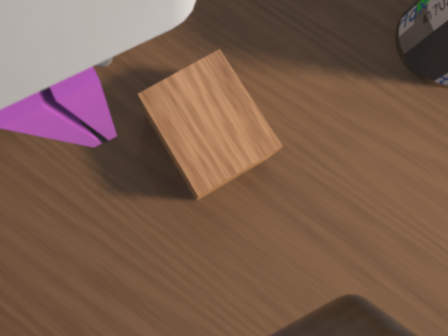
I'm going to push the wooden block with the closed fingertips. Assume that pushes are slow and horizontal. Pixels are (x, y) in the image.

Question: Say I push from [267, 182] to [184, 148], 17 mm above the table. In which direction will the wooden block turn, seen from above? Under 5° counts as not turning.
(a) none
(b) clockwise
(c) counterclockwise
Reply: b
